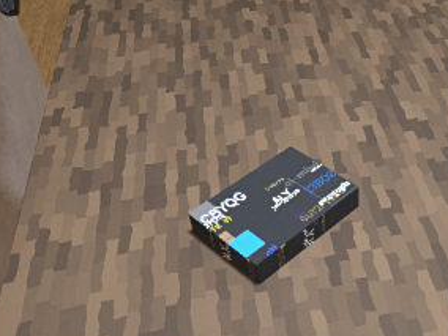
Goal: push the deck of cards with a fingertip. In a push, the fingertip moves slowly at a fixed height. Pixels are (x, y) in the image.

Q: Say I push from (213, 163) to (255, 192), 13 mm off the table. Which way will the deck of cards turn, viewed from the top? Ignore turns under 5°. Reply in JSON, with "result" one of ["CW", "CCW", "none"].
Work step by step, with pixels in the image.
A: In the image, it goes mostly right.
The center of mass is at (276, 209).
The push's line passes through the center of mass.
Pushing right, through the center of mass, slides it with almost no turn.
Answer: {"result": "none"}
